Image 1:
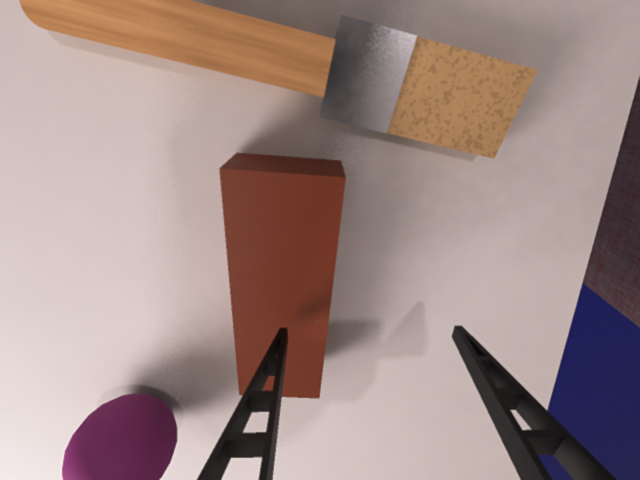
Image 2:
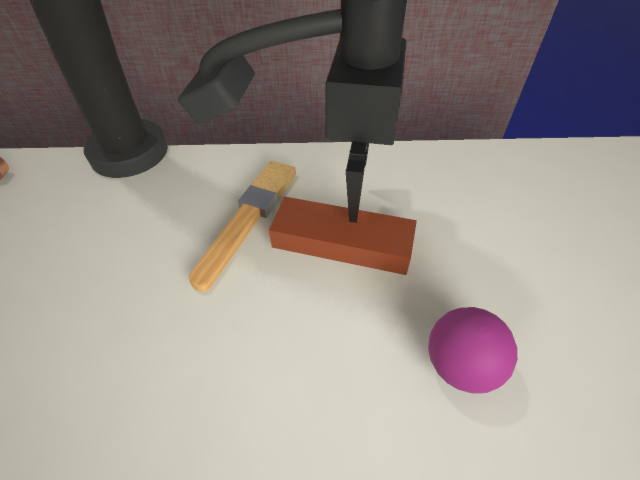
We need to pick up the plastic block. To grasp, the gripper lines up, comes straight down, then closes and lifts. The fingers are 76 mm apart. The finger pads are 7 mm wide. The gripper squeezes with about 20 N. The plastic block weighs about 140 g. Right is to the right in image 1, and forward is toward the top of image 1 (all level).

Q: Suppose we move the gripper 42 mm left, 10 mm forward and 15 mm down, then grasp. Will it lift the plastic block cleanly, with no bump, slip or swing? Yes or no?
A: Yes

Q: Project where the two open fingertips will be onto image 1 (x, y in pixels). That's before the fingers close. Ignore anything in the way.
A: (204, 295) and (359, 293)

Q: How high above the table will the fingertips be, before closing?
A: 16 mm

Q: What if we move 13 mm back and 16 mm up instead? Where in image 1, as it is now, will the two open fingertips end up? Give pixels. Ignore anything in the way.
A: (285, 382) and (460, 380)

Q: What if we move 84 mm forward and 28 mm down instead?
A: (283, 131) and (469, 129)

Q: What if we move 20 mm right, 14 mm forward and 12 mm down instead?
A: (331, 293) and (491, 291)

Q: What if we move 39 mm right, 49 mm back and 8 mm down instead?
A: (362, 385) and (498, 384)

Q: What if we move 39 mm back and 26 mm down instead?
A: (295, 348) and (421, 347)

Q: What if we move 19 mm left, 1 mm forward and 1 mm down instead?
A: (247, 330) and (411, 328)

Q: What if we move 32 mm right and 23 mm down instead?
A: (352, 300) and (496, 298)
